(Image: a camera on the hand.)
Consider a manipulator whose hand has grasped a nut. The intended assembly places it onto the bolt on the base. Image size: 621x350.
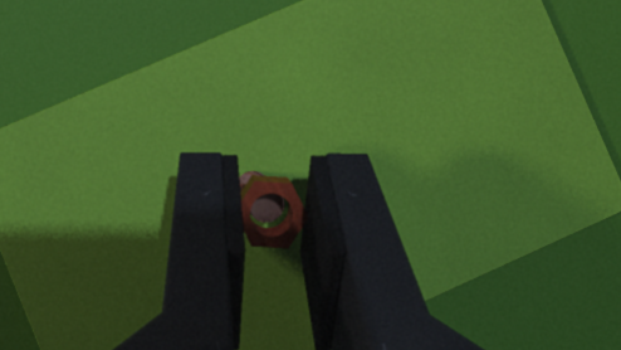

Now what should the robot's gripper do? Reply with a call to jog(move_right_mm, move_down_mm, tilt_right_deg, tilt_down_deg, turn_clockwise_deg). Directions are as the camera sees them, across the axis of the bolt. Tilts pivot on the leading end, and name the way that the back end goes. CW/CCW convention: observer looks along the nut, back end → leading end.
jog(0.0, -0.2, 4, -1, 0)
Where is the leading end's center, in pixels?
(267, 207)
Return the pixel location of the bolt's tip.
(266, 204)
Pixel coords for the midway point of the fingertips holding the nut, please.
(269, 203)
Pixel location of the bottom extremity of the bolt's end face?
(266, 222)
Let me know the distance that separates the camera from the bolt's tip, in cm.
13.2 cm
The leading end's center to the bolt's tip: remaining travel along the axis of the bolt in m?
Hard to tell when looking along the axis: roughly 0.000 to 0.010 m. A side view would settle it.
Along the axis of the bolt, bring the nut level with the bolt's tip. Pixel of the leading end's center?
(266, 205)
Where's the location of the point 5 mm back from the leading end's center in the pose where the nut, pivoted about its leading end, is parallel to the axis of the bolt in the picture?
(273, 213)
